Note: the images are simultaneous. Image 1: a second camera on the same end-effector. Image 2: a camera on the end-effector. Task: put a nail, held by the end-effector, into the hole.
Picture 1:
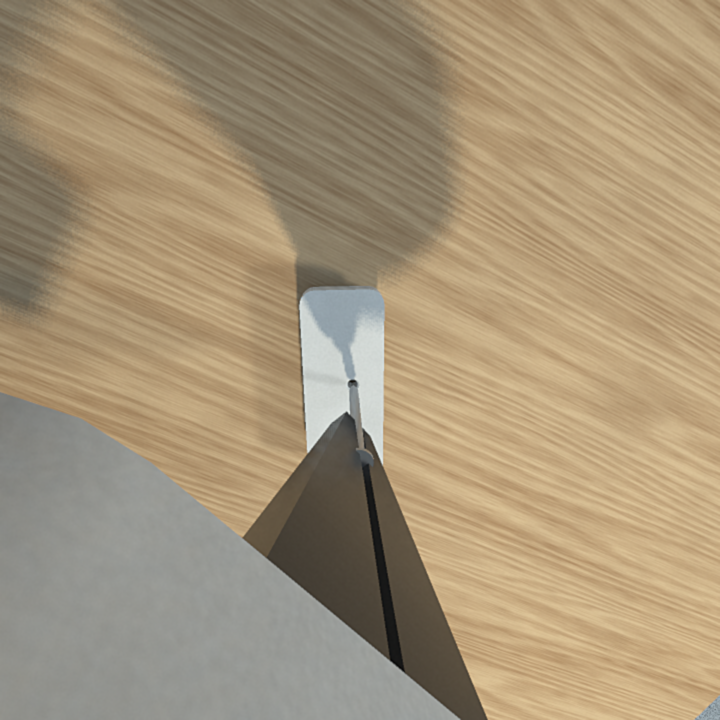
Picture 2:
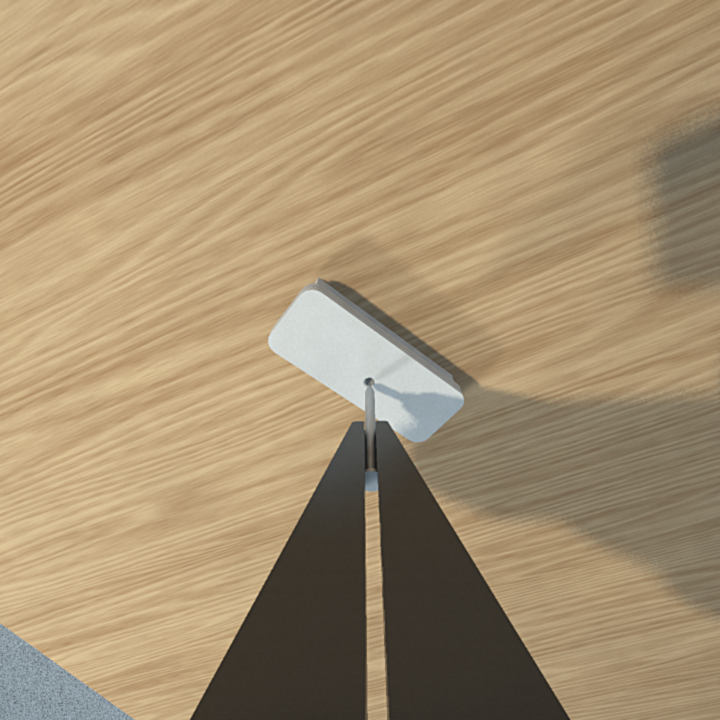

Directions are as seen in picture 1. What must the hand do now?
It's lined up and straight, so guide it straight in.
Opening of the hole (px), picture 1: [352, 384]
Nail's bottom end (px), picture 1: [353, 385]
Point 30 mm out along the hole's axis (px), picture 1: [355, 424]
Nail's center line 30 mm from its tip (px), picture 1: [356, 426]
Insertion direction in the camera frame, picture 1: [-0.04, -0.34, 0.94]
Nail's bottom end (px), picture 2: [369, 384]
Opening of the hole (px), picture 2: [369, 382]
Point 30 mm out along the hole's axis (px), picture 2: [370, 434]
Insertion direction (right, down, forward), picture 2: [0.01, -0.49, 0.87]
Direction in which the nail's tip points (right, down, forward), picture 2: [0.01, -0.48, 0.87]
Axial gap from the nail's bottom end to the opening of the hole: 1 mm
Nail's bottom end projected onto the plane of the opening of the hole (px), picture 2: [369, 383]
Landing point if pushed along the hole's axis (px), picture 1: [353, 384]
